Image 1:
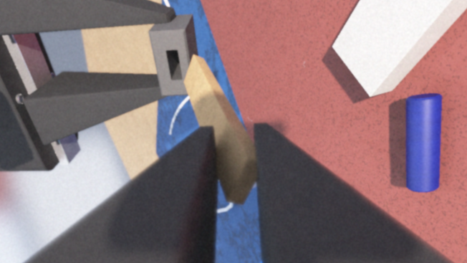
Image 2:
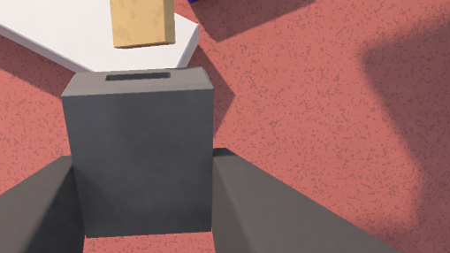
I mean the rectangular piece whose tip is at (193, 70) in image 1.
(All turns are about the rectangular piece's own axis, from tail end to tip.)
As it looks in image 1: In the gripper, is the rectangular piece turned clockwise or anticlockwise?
clockwise
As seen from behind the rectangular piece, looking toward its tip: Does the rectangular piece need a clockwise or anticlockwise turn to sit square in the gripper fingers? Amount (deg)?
anticlockwise, 28°
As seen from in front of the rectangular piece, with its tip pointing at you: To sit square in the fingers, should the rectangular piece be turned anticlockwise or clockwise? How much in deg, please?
clockwise, 28°
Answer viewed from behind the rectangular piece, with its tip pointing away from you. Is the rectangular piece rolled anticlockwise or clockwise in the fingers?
clockwise
